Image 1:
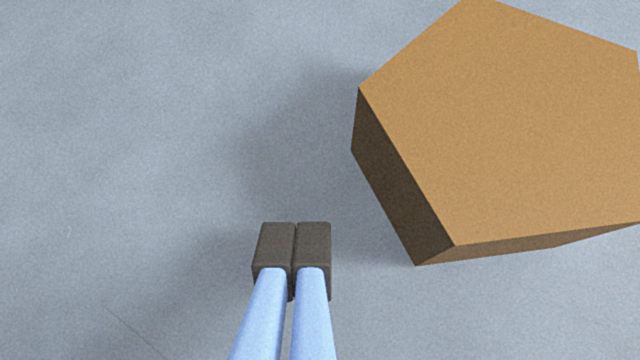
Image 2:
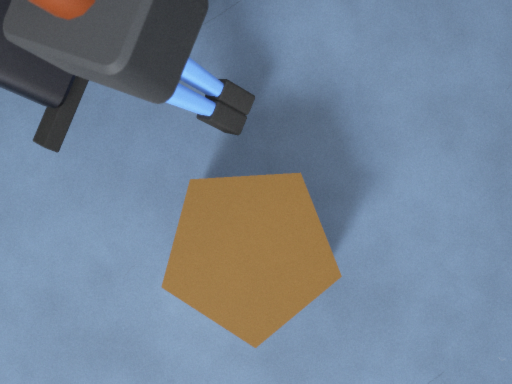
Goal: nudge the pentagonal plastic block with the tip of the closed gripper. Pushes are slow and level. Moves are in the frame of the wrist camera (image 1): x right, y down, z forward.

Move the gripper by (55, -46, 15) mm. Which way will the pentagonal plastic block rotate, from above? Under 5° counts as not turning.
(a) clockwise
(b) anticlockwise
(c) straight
a

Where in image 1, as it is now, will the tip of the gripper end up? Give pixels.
(455, 102)
